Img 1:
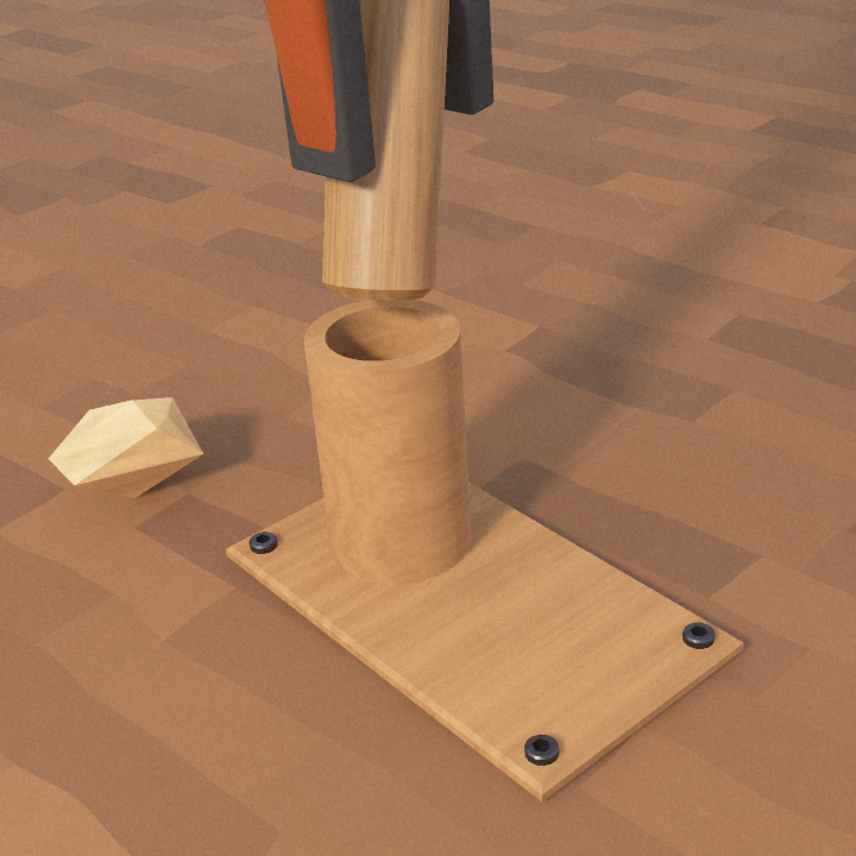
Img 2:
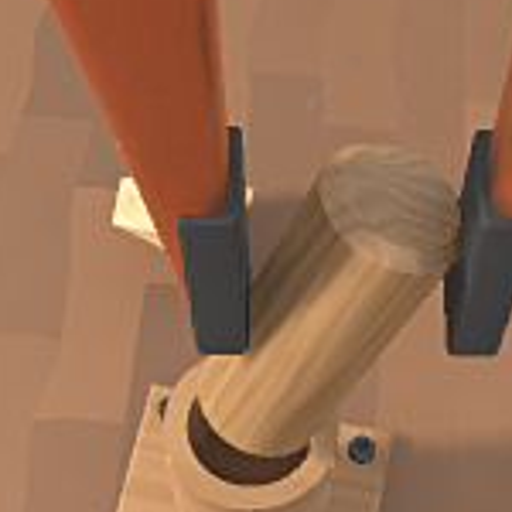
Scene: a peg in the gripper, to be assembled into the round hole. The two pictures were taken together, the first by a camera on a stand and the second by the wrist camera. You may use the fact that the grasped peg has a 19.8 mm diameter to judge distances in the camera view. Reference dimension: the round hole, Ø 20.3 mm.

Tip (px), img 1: (378, 294)
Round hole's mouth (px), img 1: (382, 333)
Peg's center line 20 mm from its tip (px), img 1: (383, 178)
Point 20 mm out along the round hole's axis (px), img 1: (372, 228)
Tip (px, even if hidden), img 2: (255, 404)
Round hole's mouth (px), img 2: (251, 425)
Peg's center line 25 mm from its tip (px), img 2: (317, 316)
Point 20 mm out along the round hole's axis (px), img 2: (251, 372)
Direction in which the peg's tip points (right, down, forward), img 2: [-0.37, 0.47, 0.80]
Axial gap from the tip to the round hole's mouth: 7 mm
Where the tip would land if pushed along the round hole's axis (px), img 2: (255, 422)
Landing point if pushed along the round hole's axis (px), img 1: (381, 330)
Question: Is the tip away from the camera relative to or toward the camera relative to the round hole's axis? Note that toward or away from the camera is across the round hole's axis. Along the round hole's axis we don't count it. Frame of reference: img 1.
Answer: Away
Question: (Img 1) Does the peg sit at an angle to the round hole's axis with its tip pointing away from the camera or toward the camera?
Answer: Toward
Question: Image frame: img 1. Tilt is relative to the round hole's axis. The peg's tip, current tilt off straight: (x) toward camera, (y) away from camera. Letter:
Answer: x
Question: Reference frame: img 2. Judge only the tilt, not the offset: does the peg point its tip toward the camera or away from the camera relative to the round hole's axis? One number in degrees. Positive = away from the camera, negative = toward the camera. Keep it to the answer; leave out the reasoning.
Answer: -7
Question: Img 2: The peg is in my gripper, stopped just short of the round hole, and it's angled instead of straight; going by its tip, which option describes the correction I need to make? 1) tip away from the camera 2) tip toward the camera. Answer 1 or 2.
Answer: 1
